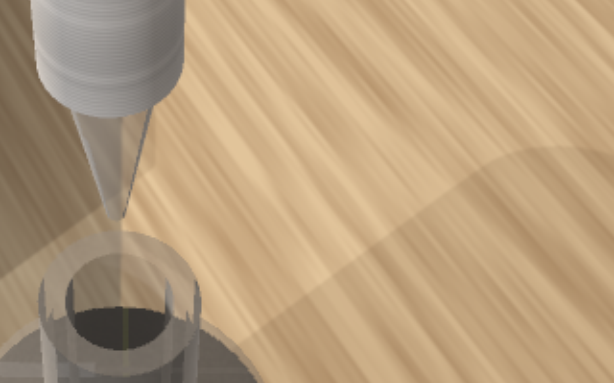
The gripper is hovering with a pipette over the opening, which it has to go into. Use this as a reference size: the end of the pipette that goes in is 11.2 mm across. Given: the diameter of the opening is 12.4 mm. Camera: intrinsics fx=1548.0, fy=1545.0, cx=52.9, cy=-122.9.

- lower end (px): (116, 212)
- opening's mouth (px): (119, 300)
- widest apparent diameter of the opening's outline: 109 px
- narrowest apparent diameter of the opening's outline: 96 px
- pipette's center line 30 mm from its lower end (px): (109, 56)
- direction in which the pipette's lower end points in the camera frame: [0.05, 0.70, 0.71]
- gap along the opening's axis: 1.7 mm
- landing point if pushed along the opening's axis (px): (116, 220)
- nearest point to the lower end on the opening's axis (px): (119, 292)
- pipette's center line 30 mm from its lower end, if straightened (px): (114, 51)
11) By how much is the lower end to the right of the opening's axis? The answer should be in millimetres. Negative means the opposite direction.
-0.3
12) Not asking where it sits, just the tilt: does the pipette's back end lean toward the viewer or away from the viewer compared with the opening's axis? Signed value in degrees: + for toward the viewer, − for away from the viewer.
1
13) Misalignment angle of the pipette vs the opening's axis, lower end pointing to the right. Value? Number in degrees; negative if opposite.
1
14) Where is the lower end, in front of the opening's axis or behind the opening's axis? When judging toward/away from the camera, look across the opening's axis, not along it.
behind
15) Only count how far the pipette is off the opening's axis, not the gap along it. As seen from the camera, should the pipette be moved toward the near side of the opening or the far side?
near
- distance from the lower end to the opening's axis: 10.7 mm
